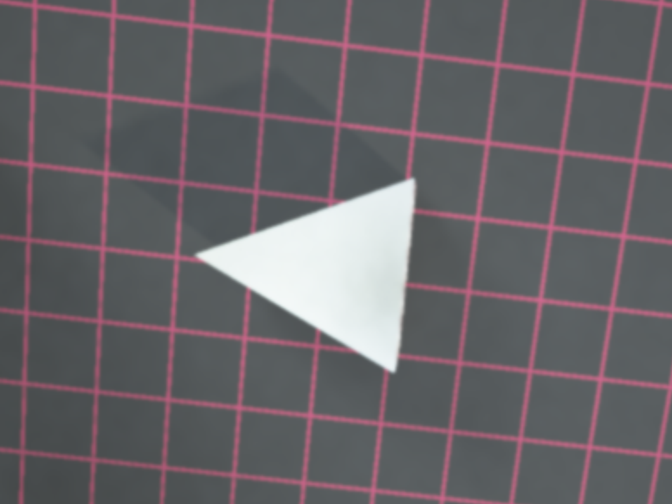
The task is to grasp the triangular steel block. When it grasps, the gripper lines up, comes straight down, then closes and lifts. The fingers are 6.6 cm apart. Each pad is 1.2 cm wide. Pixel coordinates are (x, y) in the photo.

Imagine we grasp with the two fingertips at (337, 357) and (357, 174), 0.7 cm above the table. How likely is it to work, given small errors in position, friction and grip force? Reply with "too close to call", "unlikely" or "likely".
too close to call
